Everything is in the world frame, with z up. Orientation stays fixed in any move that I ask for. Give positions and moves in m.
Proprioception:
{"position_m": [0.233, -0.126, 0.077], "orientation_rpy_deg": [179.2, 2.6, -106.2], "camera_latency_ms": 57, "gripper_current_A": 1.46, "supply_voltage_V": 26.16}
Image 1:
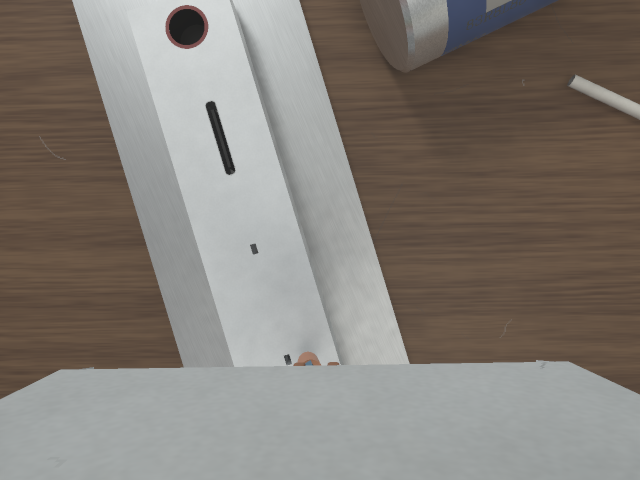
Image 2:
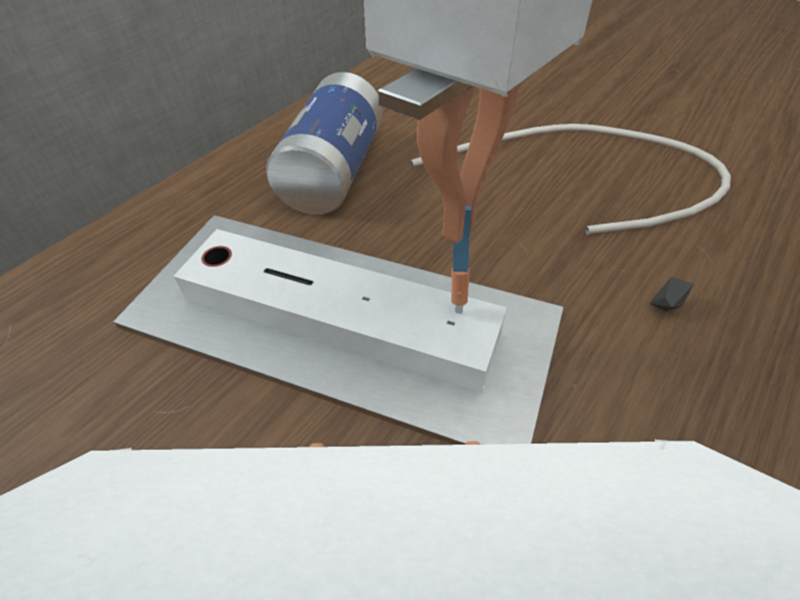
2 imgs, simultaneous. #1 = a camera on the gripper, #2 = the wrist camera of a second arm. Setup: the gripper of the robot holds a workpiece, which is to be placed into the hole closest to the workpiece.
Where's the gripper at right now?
[0.233, -0.126, 0.077]
